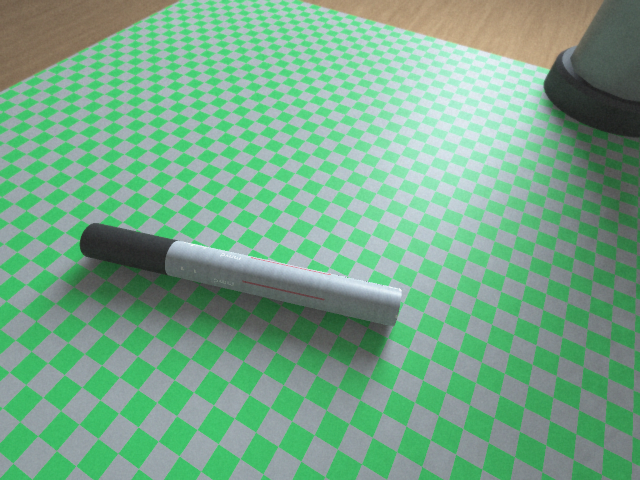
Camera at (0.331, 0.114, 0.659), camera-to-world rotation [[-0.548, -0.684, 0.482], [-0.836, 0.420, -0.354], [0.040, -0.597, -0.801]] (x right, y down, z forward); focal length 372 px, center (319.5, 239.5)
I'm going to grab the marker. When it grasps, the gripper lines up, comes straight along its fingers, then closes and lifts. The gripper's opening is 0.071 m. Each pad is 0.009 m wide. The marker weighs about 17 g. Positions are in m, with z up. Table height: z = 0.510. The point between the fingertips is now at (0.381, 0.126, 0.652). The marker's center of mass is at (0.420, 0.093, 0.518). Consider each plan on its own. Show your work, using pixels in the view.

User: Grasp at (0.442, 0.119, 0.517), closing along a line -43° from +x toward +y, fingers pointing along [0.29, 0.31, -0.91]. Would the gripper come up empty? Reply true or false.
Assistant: Open fingertips: (122, 339) and (190, 205)
Their height above the table: 0.007 m
Way in: clear.
The fingers overlap it by 0.012 m from their tips.
Width at the pads: 0.015 m
Once gripped, the pads press on it head-on.
Weight: about 17 g
Center of mass: (237, 272)
The pads can hold that.
Answer: false

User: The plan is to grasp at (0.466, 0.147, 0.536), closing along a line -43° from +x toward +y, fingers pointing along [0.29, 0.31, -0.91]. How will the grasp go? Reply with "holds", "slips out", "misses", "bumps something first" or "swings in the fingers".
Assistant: Open fingertips: (2, 303) and (105, 167)
Their height above the table: 0.026 m
Way in: clear.
Between the pads: nothing. They close 0.020 m to the side of it.
Answer: misses

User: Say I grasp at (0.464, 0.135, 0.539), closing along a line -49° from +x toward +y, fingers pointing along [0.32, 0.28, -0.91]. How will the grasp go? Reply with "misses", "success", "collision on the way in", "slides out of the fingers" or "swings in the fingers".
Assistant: Open fingertips: (25, 286) and (137, 158)
Their height above the table: 0.029 m
Way in: clear.
Between the pads: nothing. They close 0.013 m short of it.
Answer: misses

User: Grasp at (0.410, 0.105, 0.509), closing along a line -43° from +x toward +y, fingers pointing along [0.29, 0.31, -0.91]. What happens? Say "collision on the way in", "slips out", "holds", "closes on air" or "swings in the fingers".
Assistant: Open fingertips: (193, 399) and (247, 248)
Their height above the table: -0.001 m
Way in: a finger hits the table at (198, 414).
Answer: collision on the way in
